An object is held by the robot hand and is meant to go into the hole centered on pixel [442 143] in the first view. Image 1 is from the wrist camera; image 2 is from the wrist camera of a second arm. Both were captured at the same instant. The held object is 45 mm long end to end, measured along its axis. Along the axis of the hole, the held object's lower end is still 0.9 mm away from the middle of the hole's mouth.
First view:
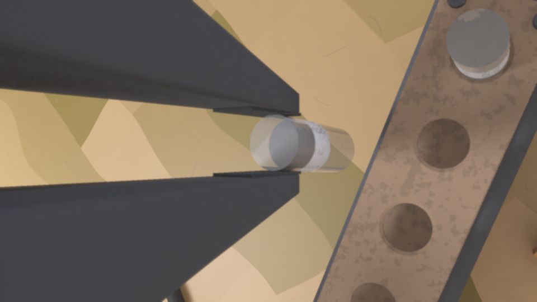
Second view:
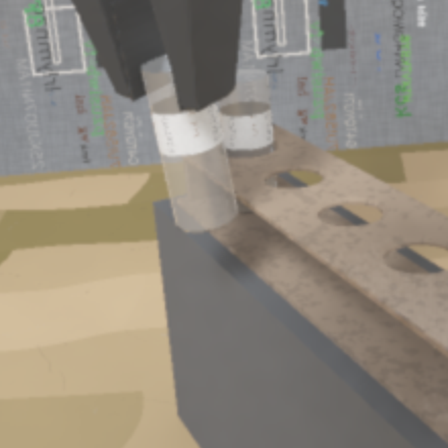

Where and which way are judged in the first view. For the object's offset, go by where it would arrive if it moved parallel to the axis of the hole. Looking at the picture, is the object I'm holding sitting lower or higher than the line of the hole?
lower
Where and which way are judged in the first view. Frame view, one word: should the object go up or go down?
up
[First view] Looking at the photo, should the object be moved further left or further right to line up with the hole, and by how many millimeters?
Further right, 39 mm
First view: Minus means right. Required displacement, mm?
-39 mm
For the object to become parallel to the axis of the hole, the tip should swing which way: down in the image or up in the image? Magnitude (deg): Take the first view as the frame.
up, 3°
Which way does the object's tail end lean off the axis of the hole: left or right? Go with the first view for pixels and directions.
left
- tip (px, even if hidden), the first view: [334, 150]
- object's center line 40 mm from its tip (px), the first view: [280, 143]
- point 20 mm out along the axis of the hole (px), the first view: [434, 142]
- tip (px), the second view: [207, 219]
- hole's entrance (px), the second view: [293, 176]
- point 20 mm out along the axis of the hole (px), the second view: [289, 112]
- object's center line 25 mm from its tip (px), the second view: [189, 133]
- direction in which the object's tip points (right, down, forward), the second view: [0.18, 0.93, 0.31]
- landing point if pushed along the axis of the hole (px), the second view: [207, 222]
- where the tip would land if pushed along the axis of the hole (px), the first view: [335, 150]
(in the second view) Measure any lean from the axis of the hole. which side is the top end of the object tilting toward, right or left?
left
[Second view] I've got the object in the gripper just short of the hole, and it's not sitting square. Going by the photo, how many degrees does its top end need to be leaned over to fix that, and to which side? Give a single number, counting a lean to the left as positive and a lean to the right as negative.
-6°
